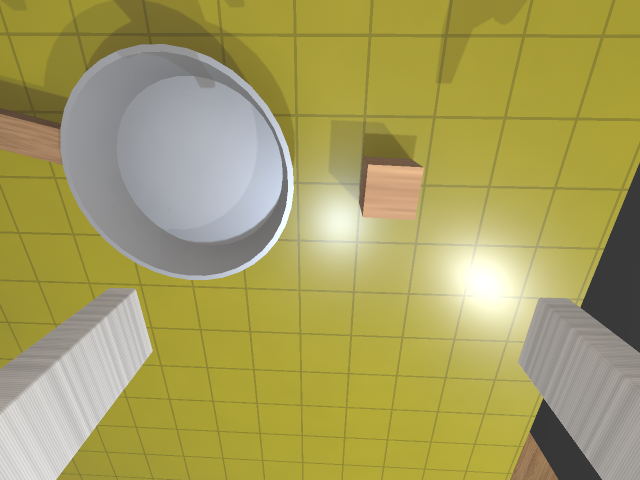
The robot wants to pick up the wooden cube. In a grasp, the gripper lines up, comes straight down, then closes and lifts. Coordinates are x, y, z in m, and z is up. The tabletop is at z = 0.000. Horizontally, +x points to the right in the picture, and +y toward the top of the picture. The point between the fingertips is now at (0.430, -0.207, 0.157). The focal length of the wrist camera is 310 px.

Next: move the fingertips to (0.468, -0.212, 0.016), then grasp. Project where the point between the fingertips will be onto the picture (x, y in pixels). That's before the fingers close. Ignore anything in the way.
(388, 202)

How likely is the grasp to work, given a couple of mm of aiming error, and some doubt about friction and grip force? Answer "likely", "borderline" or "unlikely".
likely

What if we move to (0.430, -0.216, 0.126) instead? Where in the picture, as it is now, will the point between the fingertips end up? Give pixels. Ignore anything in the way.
(331, 292)
